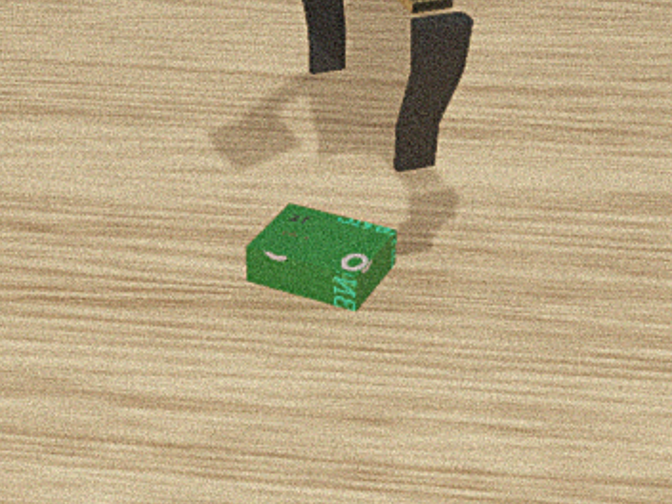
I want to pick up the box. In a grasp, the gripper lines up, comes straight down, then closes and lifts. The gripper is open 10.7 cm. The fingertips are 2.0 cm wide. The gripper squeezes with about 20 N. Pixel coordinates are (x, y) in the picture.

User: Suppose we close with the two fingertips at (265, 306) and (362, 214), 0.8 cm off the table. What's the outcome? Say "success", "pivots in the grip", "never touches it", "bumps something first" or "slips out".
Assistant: success
